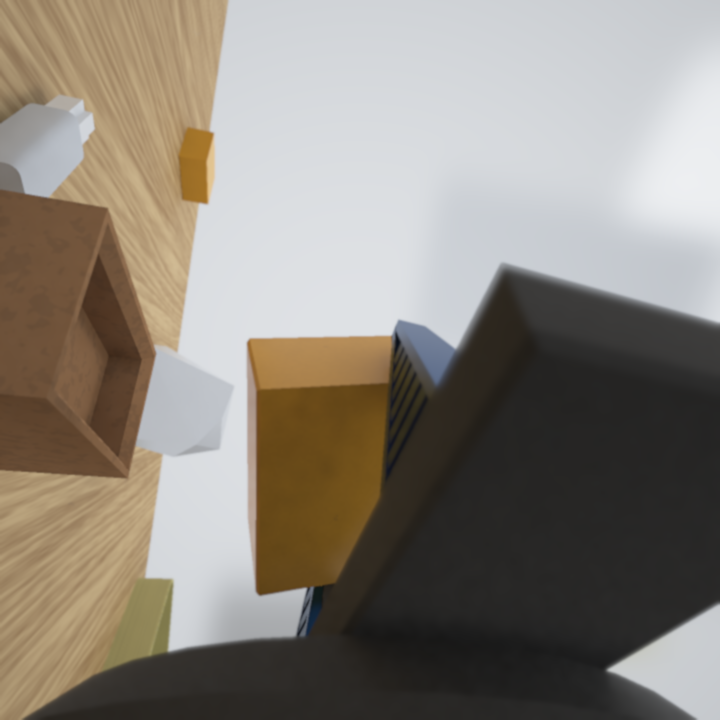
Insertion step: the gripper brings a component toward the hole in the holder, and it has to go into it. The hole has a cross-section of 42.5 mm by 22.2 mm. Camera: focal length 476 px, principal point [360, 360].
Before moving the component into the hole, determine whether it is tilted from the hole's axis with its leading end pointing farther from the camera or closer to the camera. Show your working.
Leading end at [251, 466]
20 mm back along its center line: [362, 455]
If it were straight, that would be at [364, 474]
The difference has a component of 1.8 px farther from the camera
At about 1.32 px/mm, that's 1.8 / 1.32 = 1.4 mm
Its rear end leans asin(1.4 / 20) = 4° that way, so its leading end points closer to the camera
=> closer

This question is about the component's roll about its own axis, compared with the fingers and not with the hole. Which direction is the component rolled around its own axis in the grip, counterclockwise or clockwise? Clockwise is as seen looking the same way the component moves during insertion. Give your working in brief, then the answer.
Across its leading end, its midline runs from [250, 364] to [251, 551]
Square in the fingers, that would run from [254, 387] to [248, 524]
So it's rolled about 18° clockwise
=> clockwise

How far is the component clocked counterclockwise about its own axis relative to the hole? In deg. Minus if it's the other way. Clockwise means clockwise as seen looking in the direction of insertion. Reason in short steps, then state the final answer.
Across its leading end, its midline runs from [250, 364] to [251, 551]
Matched to the hole, that would run from [258, 436] to [246, 486]
So it's rolled about 42° clockwise
=> -42

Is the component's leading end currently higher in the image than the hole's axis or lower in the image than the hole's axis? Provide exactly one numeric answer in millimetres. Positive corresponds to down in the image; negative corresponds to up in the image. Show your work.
Leading end at [251, 466], hole at [119, 368]
Gap along the axis ≈ 24.5 mm
Pushed straight in, it lands at [96, 455]
Its miss has a component of 88.7 px down in the image
Scale that way ≈ 6.02 px/mm
Offset = 88.7 / 6.02 = 14.7 mm
=> +14.7

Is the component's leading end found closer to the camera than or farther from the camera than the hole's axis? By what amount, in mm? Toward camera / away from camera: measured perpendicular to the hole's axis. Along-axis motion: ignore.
5.0 mm closer

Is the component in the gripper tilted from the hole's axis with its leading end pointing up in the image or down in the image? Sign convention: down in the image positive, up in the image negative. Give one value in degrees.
+9

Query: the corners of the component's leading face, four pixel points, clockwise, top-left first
[246, 342], [256, 391], [255, 591], [247, 517]

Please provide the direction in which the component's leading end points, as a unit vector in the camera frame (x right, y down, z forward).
[-0.96, 0.03, -0.29]

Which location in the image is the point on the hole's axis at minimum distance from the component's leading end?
[260, 383]
